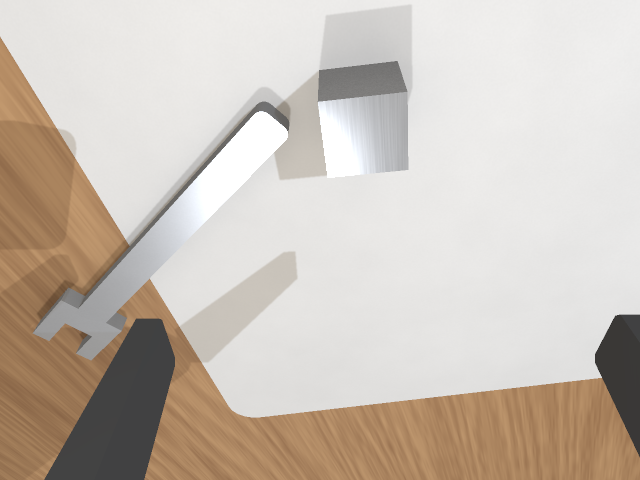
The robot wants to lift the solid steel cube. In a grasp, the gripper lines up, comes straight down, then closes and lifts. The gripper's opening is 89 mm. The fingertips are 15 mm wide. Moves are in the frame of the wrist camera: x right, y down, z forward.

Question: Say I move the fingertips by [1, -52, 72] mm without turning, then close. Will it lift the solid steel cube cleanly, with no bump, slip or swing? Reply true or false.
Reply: true

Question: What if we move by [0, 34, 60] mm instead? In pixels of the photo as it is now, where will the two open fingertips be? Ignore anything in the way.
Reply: [225, 405] and [496, 404]

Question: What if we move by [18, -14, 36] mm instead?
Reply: [272, 262] and [592, 258]

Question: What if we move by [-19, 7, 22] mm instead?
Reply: [122, 348] and [475, 346]
